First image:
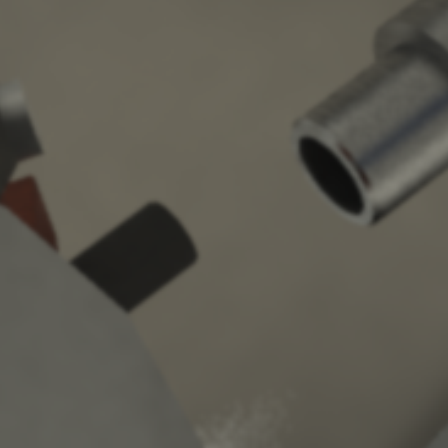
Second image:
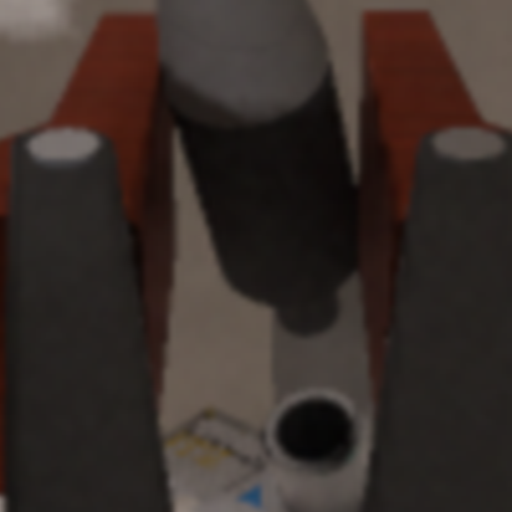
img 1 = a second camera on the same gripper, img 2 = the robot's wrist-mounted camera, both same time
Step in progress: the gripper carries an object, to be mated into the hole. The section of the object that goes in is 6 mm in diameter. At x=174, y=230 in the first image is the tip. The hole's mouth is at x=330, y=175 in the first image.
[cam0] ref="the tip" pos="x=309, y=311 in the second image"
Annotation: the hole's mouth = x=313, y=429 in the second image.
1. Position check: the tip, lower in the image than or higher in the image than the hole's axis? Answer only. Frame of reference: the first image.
Higher
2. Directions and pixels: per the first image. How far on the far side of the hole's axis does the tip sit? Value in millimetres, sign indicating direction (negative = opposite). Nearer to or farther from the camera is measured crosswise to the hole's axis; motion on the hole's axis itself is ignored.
4
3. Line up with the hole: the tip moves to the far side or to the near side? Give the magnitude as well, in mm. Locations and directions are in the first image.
Near side, 4 mm
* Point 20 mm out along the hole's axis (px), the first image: x=128, y=327
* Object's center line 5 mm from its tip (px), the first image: x=124, y=267
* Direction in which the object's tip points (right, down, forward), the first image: [0.80, -0.58, 0.17]
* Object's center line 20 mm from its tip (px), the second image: x=272, y=170
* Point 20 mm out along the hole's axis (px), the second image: x=278, y=307
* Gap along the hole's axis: 11 mm
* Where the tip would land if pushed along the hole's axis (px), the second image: x=326, y=379
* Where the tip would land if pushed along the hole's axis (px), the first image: x=285, y=148
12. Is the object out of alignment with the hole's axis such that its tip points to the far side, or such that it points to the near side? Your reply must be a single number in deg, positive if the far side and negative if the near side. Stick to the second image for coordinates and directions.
0
